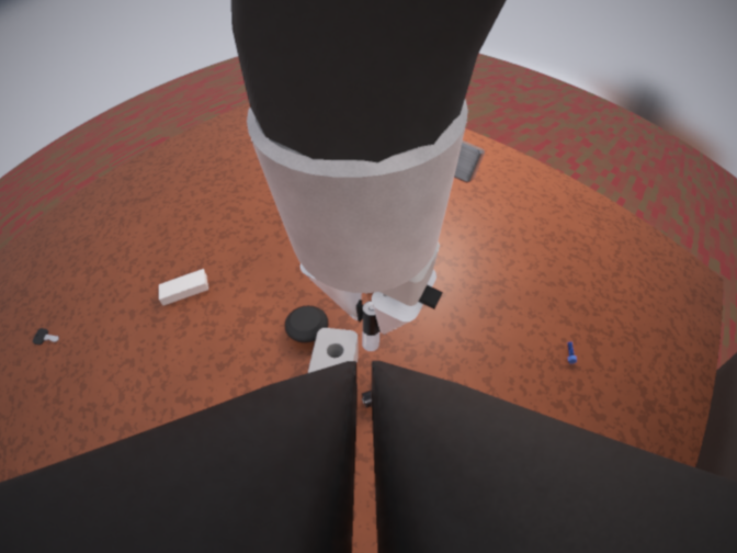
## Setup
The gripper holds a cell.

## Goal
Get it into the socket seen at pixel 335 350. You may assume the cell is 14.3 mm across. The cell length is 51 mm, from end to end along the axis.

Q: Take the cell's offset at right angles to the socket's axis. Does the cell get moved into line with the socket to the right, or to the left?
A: left
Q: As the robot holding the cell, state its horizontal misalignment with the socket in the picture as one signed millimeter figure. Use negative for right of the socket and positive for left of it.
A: -31.3 mm
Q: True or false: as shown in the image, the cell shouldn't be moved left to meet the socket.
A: False
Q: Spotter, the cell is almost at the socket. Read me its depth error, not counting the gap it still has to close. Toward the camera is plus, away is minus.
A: +3.1 mm
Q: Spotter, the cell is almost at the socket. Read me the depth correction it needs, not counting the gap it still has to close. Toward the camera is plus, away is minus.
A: -3.1 mm
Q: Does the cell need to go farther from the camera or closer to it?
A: Farther from the camera, by 3.1 mm.
